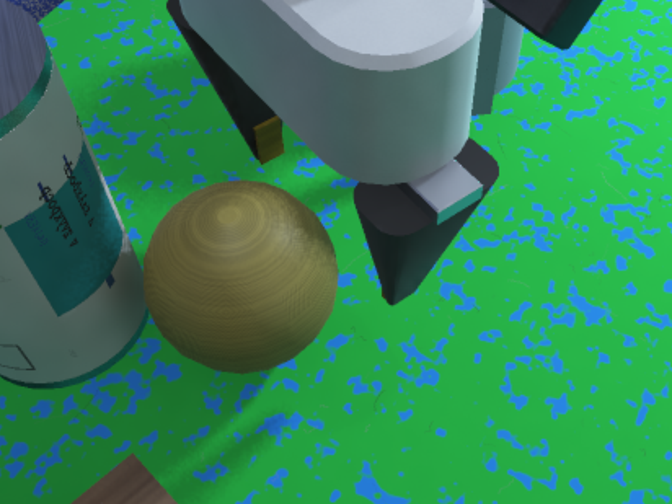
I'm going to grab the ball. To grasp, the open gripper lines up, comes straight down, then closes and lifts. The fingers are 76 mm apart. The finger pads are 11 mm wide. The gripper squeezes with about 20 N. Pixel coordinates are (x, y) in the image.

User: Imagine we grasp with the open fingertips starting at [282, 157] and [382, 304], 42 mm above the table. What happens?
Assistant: A finger catches its edge, and pushes it aside.
